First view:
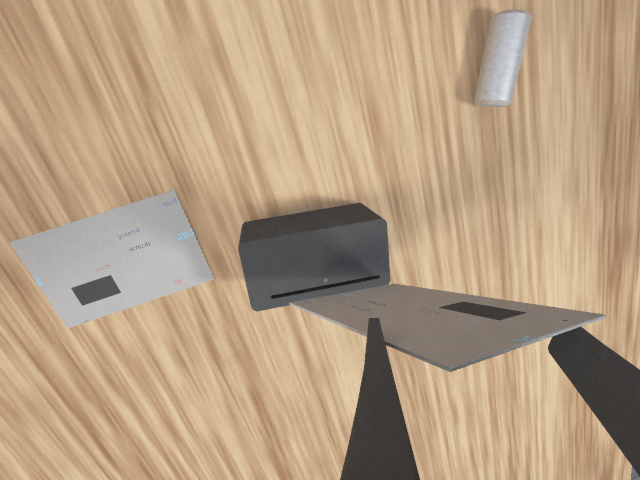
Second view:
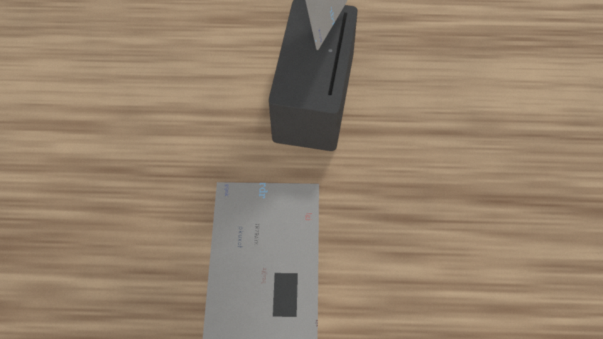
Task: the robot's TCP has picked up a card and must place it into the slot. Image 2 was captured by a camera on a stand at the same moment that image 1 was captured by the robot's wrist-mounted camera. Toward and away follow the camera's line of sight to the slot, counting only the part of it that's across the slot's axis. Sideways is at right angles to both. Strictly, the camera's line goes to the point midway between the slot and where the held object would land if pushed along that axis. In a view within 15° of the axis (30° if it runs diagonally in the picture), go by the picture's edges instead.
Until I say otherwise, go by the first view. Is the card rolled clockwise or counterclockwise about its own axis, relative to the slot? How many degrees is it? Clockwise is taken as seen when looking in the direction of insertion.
clockwise, 7°
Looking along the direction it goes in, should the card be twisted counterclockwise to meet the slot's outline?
Yes.
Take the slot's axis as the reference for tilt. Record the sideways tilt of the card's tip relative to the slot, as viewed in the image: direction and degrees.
Left, 22°
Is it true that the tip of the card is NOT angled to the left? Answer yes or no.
no
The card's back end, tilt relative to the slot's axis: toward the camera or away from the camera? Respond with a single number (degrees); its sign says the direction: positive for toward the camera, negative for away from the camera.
10
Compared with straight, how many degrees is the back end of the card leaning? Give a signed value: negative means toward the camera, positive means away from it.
-10°
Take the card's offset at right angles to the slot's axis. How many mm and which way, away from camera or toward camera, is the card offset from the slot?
1.4 mm toward the camera.
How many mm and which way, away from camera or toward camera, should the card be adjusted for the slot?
1.4 mm away from the camera.
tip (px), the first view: (345, 293)
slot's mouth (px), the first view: (326, 286)
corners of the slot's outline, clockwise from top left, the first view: (271, 295), (378, 275), (379, 278), (272, 299)
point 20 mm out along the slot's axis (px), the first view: (334, 306)
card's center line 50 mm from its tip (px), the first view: (424, 311)
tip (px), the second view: (334, 21)
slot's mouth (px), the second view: (338, 52)
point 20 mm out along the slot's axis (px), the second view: (339, 26)
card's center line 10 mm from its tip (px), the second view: (331, 3)
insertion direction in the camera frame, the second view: [0.01, 0.48, 0.88]
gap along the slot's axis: 16.2 mm
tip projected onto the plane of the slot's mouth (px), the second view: (333, 42)
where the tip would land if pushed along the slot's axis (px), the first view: (337, 278)
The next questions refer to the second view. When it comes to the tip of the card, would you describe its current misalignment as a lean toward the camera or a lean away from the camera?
Toward
